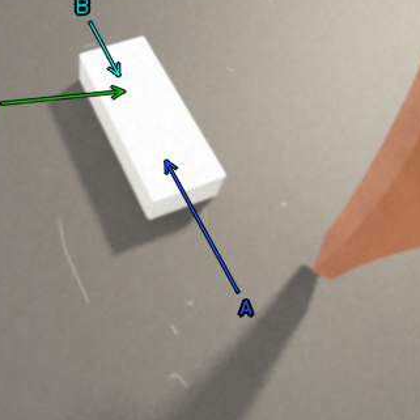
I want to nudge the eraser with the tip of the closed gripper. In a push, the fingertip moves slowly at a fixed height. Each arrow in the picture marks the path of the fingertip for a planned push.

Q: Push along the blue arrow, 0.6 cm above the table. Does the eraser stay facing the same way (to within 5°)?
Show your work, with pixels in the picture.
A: The push goes from [237, 291] to [166, 161].
In the picture, it goes mostly up.
The center of mass is at [145, 122].
The push's line passes through the center of mass.
Pushing up, through the center of mass, slides it with almost no turn.
Answer: Yes
